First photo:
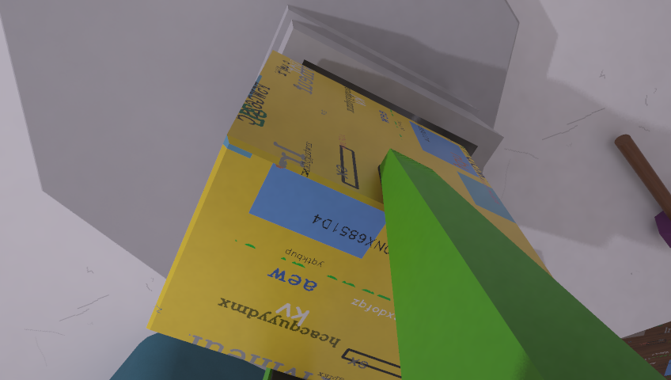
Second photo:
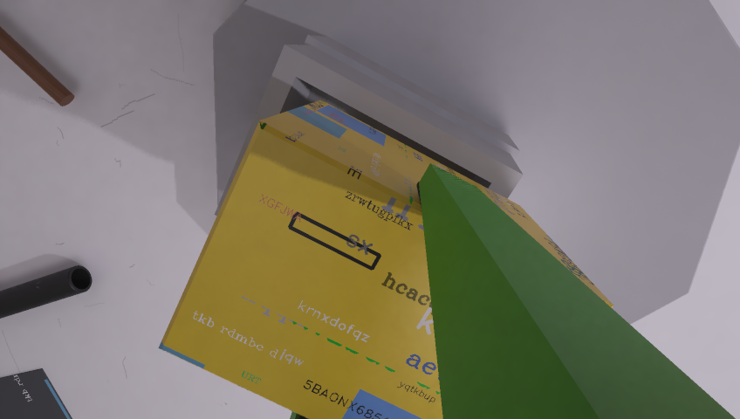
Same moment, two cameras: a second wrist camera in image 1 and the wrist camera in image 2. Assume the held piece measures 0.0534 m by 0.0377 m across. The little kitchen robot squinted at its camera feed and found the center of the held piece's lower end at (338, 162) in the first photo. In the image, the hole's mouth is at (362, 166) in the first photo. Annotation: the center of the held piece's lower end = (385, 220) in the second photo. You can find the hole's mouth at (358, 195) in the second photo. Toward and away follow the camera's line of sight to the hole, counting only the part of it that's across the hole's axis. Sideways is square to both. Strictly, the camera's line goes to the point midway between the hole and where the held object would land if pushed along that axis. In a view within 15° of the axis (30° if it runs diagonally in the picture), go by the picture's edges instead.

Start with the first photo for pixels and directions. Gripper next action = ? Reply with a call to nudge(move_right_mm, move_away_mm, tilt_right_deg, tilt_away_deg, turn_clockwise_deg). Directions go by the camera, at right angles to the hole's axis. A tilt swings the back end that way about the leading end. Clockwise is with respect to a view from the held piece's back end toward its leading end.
nudge(5.8, 6.3, 6, -1, 0)
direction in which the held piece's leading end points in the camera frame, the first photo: [-0.01, -0.49, 0.87]
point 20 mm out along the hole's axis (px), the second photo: (343, 222)
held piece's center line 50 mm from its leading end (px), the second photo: (376, 319)
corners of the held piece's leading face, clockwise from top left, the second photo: (323, 103), (515, 205), (440, 323), (260, 233)
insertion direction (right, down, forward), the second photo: [0.15, -0.32, 0.94]
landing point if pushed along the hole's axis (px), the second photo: (387, 212)
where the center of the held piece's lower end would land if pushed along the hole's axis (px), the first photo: (336, 154)
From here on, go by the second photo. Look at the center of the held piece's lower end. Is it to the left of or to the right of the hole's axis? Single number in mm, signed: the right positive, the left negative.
+9
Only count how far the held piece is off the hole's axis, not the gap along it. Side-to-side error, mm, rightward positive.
9 mm
